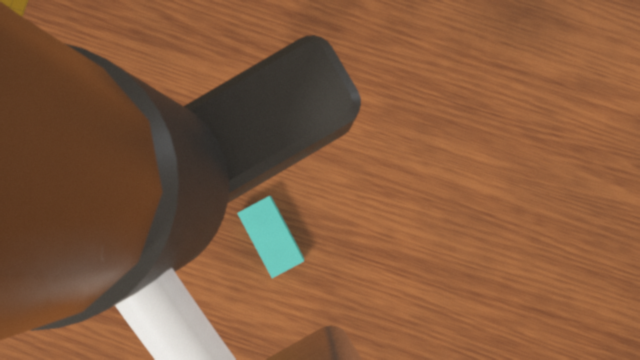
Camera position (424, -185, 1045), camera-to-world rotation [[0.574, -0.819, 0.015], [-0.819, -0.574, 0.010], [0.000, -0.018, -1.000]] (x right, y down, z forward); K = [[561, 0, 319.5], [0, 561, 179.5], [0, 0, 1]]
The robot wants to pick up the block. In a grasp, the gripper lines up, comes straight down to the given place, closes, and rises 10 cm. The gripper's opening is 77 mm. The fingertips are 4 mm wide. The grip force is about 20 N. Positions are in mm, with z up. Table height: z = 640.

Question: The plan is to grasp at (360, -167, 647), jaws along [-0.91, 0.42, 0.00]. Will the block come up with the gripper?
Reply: Yes

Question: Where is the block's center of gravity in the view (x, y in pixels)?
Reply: (271, 236)
